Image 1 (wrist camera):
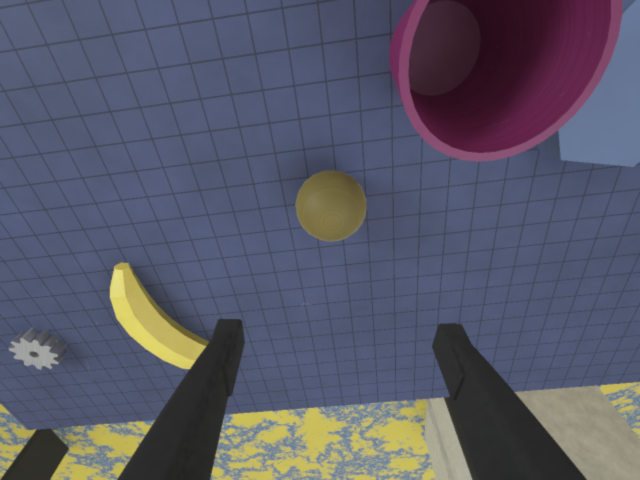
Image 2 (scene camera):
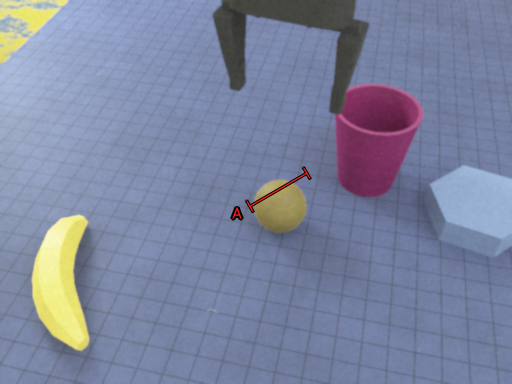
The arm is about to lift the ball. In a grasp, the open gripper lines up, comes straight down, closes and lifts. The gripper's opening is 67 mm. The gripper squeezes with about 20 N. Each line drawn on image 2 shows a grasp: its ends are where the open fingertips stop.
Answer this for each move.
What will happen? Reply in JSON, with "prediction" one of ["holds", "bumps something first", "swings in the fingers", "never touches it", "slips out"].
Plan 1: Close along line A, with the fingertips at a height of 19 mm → {"prediction": "bumps something first"}
